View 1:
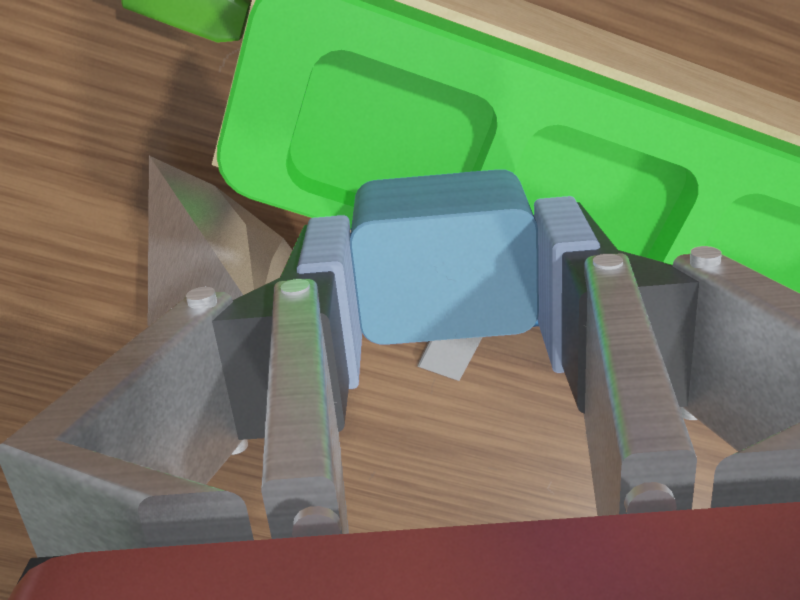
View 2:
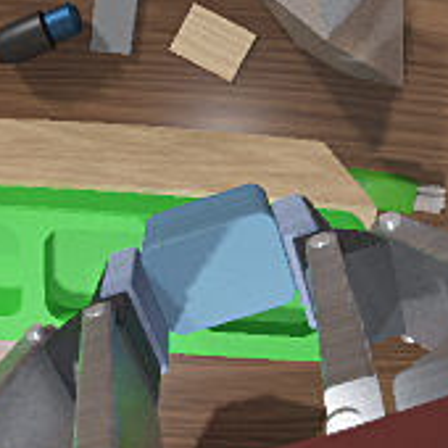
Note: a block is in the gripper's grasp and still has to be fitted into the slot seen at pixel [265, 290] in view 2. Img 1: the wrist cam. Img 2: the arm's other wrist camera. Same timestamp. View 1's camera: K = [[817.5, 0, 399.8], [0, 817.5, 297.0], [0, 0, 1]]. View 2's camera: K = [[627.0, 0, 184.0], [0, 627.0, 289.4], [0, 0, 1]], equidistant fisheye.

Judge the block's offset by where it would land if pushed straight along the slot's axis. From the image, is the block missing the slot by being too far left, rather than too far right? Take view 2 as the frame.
Yes
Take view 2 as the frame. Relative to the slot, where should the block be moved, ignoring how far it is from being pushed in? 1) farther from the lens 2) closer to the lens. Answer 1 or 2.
1
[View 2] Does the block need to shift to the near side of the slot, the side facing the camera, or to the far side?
far
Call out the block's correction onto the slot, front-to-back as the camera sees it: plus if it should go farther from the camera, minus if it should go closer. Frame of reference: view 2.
+19.4 mm
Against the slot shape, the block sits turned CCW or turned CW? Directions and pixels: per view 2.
CCW
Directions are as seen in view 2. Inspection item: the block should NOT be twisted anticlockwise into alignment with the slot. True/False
True
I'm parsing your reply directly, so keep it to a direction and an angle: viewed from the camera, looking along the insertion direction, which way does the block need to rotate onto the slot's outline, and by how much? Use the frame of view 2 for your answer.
clockwise 24°
